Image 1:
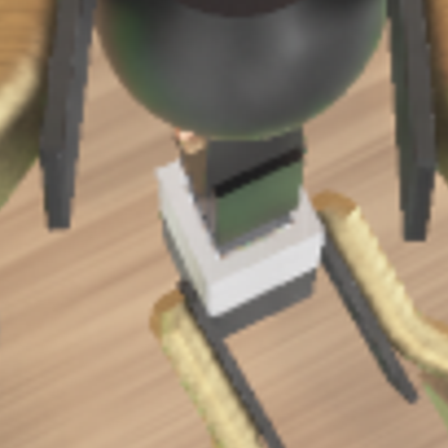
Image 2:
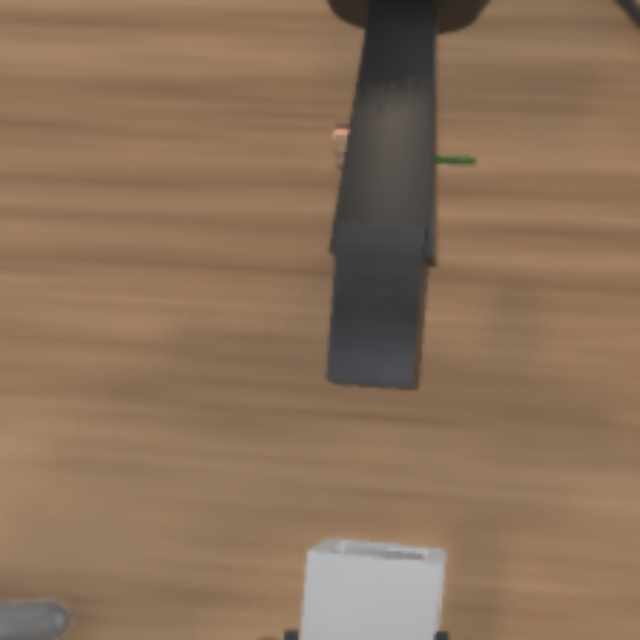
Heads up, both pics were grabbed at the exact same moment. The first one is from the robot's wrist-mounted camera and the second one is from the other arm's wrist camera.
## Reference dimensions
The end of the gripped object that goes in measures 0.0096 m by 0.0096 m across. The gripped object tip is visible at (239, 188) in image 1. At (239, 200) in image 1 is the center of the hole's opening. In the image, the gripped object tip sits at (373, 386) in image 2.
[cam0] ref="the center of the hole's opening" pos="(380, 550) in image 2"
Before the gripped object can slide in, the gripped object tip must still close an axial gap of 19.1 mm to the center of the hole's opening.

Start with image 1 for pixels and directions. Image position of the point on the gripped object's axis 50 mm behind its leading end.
(241, 3)
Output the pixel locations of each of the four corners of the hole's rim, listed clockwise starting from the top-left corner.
(185, 180), (258, 147), (294, 220), (219, 255)
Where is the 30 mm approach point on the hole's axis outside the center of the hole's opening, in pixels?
(241, 112)
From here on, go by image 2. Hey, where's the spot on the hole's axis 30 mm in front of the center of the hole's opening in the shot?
(403, 296)
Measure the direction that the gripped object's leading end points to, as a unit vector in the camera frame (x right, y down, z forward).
[-0.08, 0.99, 0.09]
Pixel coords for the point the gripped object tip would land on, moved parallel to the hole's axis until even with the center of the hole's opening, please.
(359, 552)
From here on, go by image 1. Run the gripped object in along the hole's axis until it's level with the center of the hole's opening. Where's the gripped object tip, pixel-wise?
(238, 238)
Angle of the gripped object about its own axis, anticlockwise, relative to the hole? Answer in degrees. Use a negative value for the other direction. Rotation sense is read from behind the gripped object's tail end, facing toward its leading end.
0
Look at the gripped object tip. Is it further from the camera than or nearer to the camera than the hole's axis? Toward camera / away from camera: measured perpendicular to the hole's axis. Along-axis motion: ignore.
nearer
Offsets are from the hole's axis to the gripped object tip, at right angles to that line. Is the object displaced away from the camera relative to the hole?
No
